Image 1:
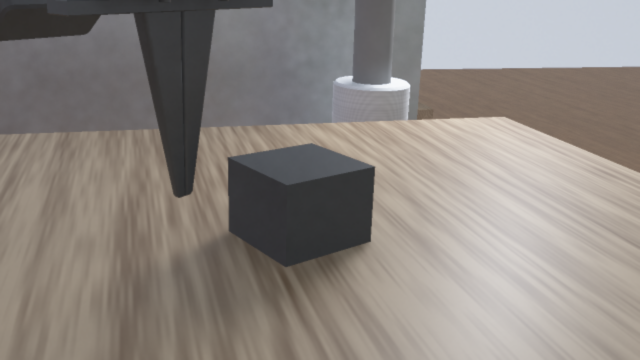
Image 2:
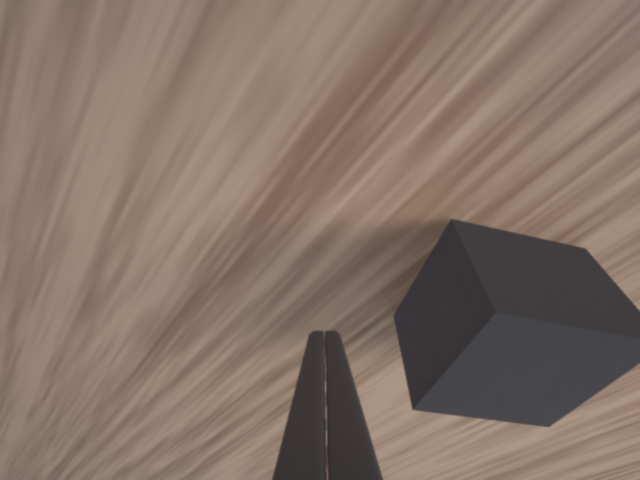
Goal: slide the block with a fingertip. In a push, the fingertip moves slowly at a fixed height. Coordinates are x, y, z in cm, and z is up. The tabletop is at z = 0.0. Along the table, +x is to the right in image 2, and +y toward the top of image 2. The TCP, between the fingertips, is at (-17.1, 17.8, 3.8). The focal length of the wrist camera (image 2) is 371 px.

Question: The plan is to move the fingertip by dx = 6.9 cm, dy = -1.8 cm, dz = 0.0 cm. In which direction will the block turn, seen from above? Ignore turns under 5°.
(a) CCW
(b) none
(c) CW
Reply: b
